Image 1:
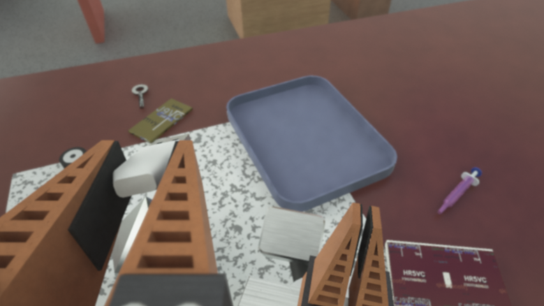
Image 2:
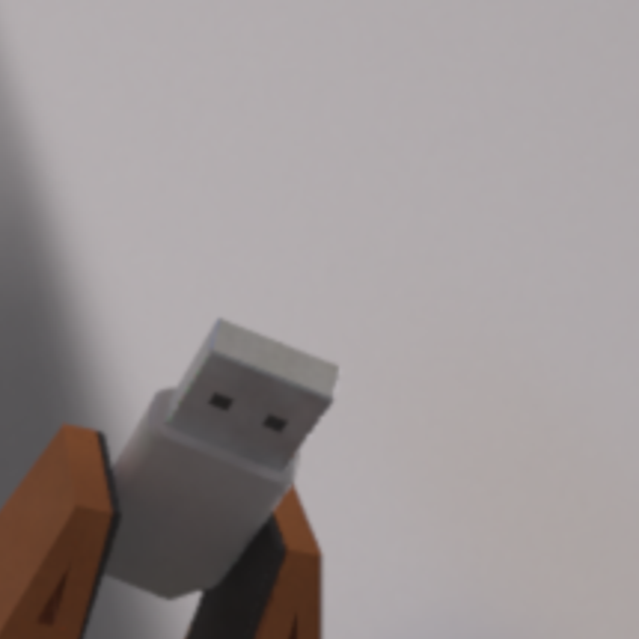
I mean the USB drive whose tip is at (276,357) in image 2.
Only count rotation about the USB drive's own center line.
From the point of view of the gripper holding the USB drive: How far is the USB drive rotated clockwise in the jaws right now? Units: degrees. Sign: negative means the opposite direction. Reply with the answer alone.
-11

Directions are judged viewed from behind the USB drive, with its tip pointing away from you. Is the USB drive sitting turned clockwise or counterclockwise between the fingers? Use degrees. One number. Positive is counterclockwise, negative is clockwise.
11

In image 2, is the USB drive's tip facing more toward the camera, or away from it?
Toward

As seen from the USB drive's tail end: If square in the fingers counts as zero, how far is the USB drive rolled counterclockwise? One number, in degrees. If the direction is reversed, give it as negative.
11

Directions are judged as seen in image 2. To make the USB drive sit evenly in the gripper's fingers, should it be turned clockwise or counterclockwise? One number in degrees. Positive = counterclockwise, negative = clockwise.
11
